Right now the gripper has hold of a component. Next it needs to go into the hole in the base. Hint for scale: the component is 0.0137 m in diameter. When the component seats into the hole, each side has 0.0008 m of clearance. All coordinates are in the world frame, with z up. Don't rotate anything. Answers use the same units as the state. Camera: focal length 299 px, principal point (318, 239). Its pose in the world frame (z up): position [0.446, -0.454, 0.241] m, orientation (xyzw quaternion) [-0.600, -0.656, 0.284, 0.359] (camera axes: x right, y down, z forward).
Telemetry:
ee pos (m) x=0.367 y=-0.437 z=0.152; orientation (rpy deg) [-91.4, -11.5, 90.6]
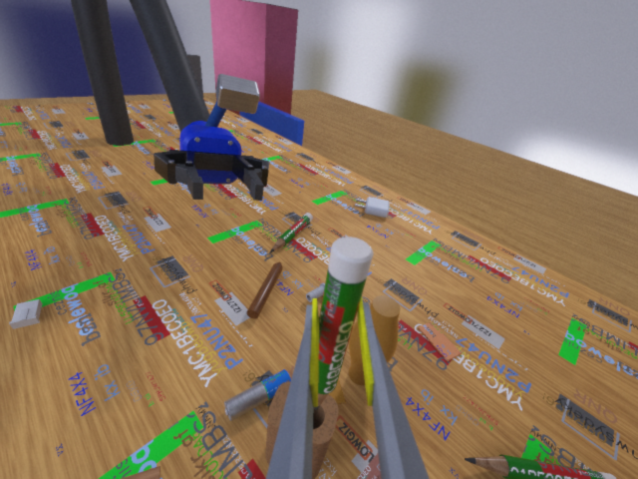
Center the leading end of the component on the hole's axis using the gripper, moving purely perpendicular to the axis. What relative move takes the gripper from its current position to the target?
x=-0.005 y=0.000 z=0.000
